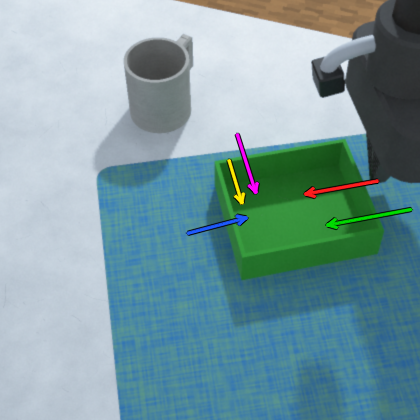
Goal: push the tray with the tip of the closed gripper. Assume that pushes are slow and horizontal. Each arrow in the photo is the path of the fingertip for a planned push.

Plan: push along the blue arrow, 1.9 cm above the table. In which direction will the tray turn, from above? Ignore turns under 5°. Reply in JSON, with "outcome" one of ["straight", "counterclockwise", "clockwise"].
{"outcome": "straight"}
